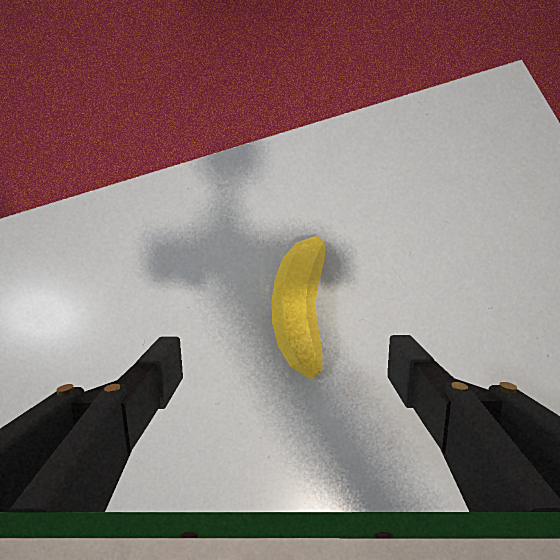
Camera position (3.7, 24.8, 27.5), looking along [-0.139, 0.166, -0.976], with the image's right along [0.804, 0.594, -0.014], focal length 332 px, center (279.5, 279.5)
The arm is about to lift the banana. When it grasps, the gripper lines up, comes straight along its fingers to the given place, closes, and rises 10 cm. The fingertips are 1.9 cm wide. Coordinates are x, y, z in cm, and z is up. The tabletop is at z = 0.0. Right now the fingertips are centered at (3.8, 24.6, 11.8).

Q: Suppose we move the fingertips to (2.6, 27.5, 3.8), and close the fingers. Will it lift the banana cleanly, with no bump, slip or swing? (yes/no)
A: no

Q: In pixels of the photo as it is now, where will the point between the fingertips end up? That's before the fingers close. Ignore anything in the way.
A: (295, 312)

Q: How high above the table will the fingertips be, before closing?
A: 3.8 cm
